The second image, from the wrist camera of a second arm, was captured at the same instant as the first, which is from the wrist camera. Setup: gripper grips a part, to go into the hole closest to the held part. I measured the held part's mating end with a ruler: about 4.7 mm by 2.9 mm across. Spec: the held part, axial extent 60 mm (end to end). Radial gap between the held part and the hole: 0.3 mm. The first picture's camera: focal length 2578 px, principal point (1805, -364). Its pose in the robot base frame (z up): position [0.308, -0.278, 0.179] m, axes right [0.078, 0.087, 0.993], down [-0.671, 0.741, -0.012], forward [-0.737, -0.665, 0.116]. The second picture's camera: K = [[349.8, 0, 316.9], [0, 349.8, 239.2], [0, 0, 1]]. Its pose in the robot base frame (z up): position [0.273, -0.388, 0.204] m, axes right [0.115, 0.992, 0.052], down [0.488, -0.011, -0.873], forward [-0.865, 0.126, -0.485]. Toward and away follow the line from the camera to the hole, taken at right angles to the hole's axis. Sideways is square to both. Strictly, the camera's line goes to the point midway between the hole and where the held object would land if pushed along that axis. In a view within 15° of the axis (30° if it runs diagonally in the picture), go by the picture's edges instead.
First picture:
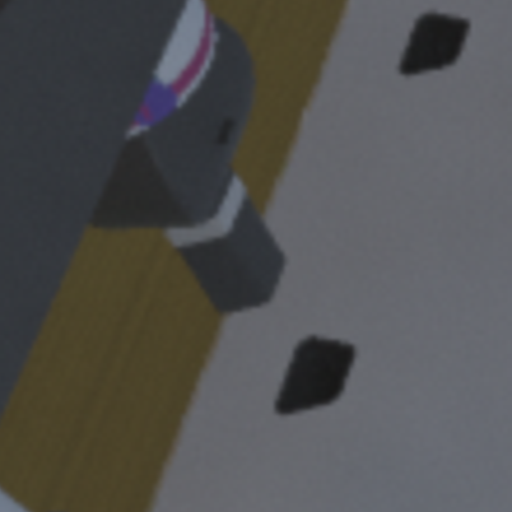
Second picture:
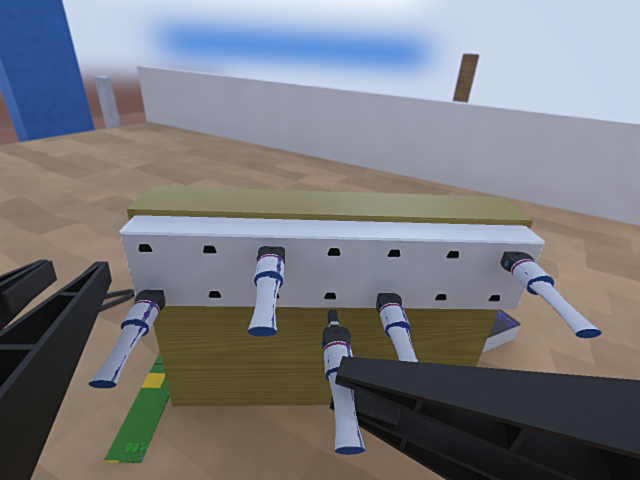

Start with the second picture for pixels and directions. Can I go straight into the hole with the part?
Yes. It's lined up and straight, so push it straight in.
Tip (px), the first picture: (255, 282)
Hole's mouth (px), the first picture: (317, 374)
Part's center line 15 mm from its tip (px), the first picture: (166, 138)
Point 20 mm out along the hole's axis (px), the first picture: (207, 197)
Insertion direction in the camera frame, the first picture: [-0.07, 0.72, 0.69]
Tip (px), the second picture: (332, 312)
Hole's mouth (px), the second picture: (330, 295)
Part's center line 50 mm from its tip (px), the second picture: (345, 417)
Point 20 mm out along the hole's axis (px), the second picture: (334, 326)
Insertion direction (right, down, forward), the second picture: [-0.05, -0.49, 0.87]
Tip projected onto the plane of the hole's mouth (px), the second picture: (330, 296)
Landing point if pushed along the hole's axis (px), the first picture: (314, 377)
